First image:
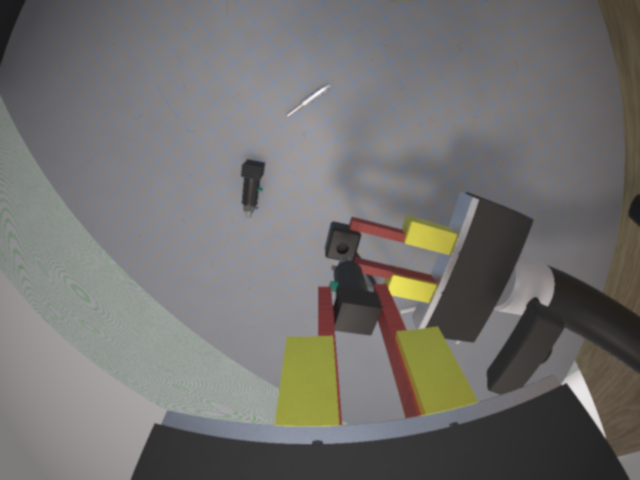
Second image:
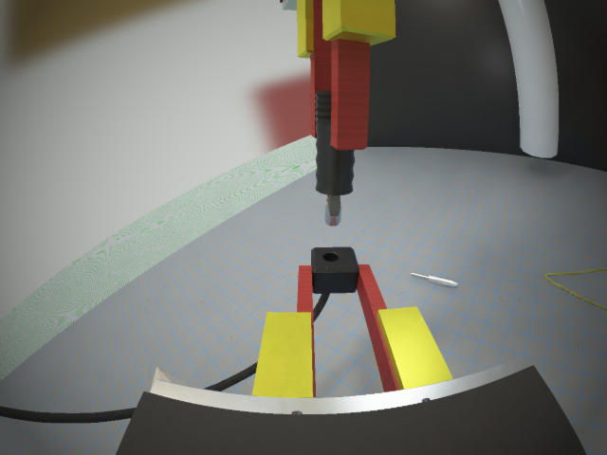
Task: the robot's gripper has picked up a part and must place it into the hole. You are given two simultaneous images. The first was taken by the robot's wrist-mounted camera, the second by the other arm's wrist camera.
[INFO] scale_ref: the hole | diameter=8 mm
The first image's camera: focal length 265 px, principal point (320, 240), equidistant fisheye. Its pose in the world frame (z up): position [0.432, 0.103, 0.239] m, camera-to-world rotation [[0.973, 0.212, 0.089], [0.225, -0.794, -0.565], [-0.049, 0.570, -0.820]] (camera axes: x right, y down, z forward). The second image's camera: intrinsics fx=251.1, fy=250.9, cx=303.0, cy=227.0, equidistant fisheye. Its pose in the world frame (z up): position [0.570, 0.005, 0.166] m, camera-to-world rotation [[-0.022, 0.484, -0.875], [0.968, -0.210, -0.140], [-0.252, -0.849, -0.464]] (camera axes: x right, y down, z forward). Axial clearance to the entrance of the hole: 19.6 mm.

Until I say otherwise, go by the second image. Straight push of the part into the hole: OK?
Yes. It's lined up and straight, so push it straight in.
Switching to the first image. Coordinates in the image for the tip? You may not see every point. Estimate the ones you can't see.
(345, 261)
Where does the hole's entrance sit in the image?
(342, 248)
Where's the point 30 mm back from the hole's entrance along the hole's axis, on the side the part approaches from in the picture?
(346, 268)
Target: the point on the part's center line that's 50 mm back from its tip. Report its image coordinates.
(354, 307)
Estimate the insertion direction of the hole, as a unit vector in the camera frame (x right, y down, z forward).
[-0.01, -0.36, 0.93]
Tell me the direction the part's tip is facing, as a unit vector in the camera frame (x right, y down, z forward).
[-0.01, -0.36, 0.93]
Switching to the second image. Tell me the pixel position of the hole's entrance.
(330, 256)
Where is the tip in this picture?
(332, 222)
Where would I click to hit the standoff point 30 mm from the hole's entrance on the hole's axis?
(333, 202)
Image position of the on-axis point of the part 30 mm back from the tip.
(335, 161)
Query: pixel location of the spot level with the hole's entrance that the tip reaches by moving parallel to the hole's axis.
(330, 256)
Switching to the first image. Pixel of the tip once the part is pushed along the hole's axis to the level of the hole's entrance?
(342, 248)
